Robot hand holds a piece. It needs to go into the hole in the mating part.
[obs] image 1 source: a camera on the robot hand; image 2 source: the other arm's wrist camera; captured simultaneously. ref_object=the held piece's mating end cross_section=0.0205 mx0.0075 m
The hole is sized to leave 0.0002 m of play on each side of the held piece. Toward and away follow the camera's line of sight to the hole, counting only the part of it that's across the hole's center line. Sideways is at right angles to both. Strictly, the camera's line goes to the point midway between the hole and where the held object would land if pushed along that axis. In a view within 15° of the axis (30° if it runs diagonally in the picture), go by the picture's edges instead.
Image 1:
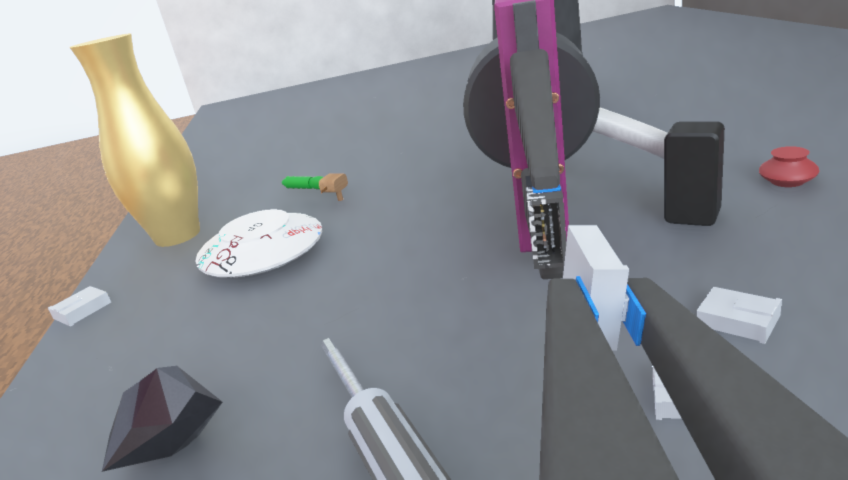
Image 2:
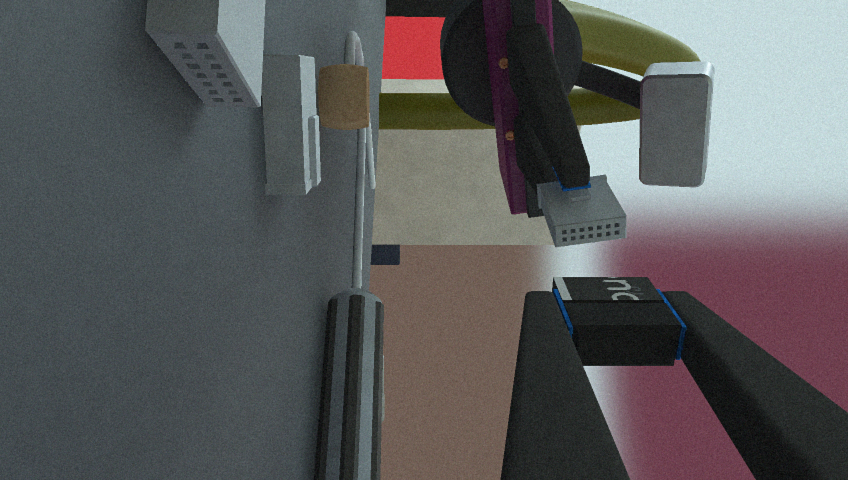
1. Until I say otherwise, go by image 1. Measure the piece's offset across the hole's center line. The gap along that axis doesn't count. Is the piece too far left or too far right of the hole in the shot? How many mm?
Right, 7 mm
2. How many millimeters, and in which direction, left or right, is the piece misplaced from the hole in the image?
7 mm, right
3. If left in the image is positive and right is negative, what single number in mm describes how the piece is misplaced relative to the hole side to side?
-7 mm
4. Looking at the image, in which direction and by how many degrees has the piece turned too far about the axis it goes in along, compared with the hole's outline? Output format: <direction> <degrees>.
clockwise 9
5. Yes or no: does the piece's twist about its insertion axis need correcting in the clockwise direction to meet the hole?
No
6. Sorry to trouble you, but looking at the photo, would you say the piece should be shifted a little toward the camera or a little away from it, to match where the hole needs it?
away
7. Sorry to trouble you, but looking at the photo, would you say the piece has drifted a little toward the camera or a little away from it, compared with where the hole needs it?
toward
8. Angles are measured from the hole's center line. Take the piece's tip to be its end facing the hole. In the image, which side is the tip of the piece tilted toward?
Left
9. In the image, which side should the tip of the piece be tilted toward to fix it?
Right
